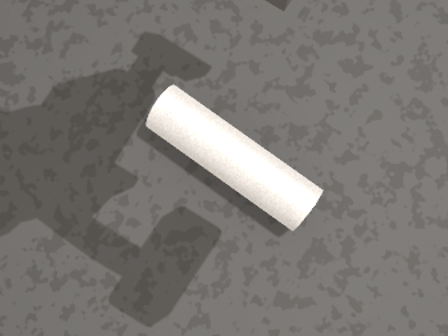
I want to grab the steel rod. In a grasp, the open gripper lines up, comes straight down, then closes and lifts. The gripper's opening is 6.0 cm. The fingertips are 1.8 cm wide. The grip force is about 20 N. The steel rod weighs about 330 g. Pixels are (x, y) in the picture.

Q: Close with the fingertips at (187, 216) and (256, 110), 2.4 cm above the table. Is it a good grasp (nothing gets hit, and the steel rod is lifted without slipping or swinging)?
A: No
